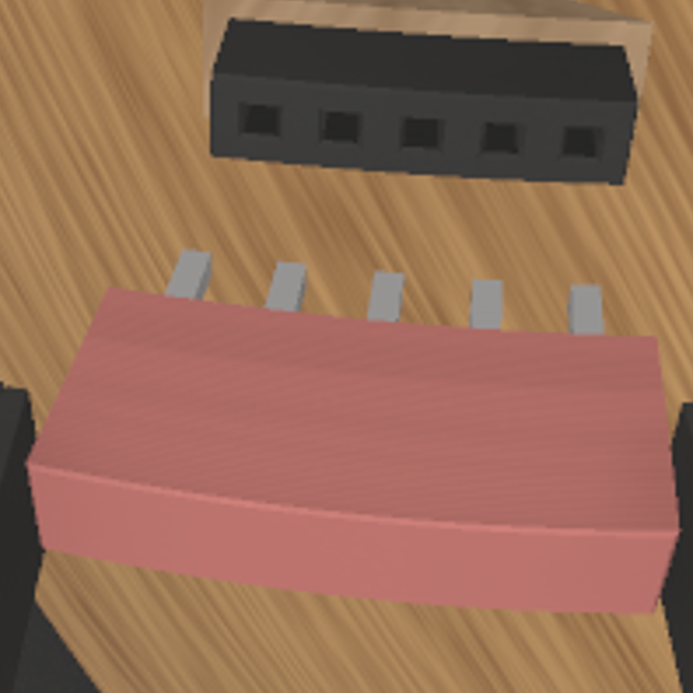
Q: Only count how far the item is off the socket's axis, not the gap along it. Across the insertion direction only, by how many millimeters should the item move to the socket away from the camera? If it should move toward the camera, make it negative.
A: +0.6 mm

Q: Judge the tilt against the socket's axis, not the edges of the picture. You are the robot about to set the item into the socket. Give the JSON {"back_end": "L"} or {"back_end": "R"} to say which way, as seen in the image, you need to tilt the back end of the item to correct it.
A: {"back_end": "R"}

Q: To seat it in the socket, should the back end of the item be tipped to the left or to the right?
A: right

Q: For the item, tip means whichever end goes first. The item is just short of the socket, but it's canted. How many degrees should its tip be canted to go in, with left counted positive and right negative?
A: +3°

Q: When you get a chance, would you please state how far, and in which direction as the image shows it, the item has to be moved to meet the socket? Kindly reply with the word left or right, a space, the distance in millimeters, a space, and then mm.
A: right 2.2 mm

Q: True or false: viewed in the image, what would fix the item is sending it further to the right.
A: True
